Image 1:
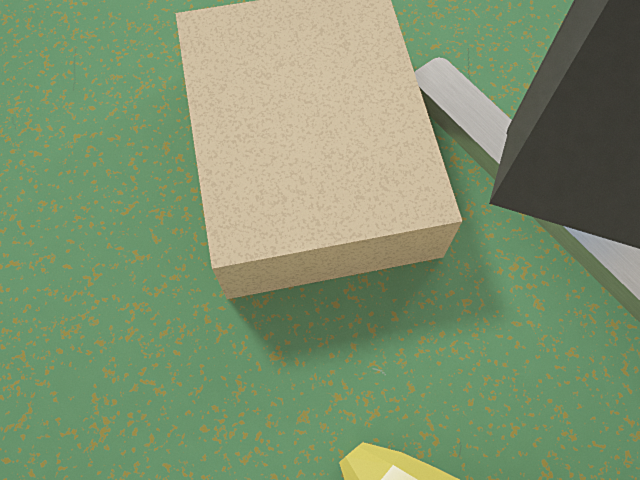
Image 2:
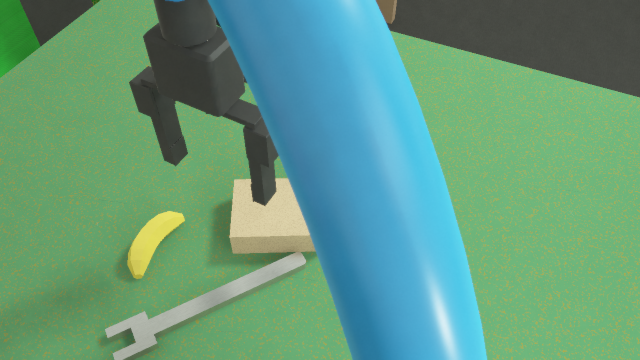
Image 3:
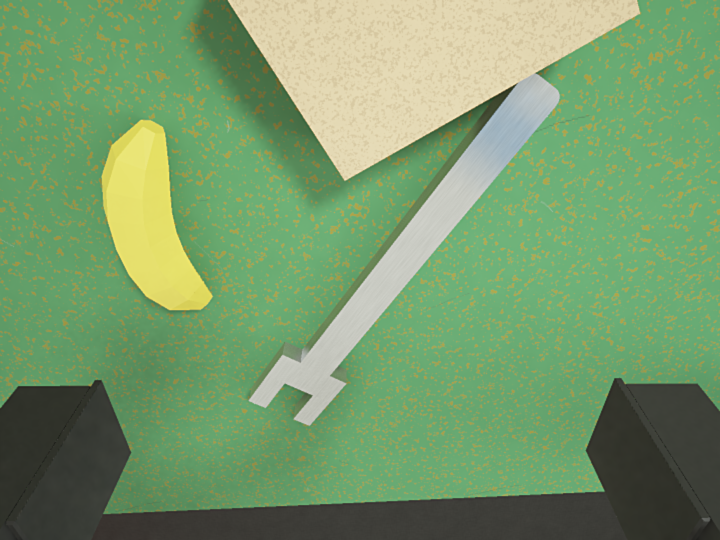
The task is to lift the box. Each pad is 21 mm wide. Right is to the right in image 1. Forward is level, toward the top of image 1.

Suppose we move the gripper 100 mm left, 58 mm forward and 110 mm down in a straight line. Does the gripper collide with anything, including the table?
No.
